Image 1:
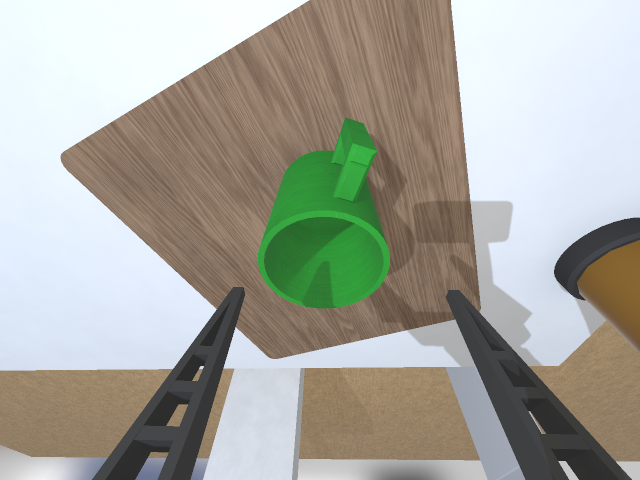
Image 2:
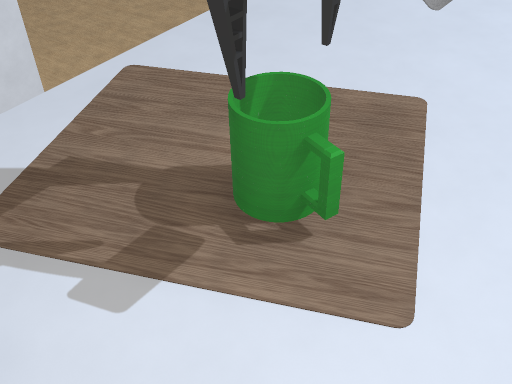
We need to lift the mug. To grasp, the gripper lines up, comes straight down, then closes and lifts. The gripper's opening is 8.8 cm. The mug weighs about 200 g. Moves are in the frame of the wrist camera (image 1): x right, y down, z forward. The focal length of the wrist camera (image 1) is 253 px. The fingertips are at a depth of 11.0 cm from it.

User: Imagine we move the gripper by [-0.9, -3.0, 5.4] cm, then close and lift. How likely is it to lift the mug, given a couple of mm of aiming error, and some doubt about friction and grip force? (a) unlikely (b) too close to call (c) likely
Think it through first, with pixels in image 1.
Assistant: Open fingertips: [255, 228] and [391, 229]
Their height above the table: 5.6 cm
Way in: clear.
The fingers overlap it by 3.2 cm from their tips.
Width at the pads: 7.1 cm
Once gripped, the pads press on it head-on.
Weight: about 200 g
Center of mass: [326, 211], 0.5 cm horizontally from the middle of where it's gripped
The pads can hold that.
Answer: c
